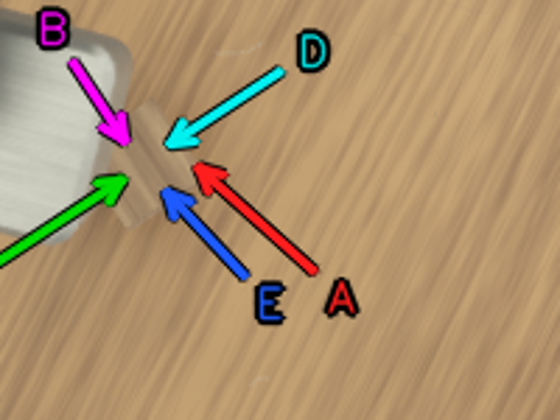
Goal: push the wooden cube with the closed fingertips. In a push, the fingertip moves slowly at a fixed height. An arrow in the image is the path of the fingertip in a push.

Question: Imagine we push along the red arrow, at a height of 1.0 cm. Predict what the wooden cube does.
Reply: It slides, and turns counterclockwise by about 30° (seen from above).
